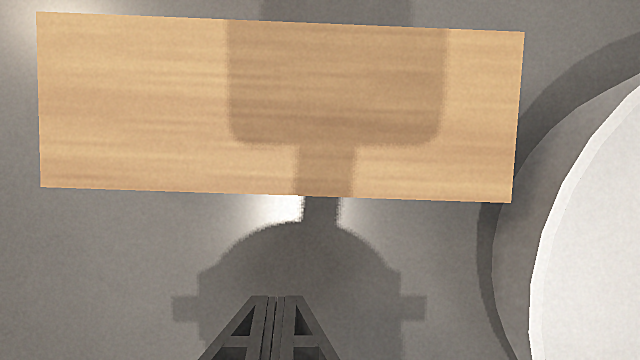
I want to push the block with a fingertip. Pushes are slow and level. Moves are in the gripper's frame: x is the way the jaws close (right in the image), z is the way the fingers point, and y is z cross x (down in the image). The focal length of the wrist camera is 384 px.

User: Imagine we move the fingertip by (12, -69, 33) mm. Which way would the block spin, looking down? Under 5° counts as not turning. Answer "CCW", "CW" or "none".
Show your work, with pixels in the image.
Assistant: The push goes from (278, 313) to (321, 35).
In the image, it goes mostly up.
The center of mass is at (287, 117). Projected to the push's height, it's at (283, 113).
The push's line passes right of the center of mass.
Pushing up, right of the center of mass, turns it counterclockwise.
Answer: CCW

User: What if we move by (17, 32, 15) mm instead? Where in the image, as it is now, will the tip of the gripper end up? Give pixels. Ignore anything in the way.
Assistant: (333, 340)
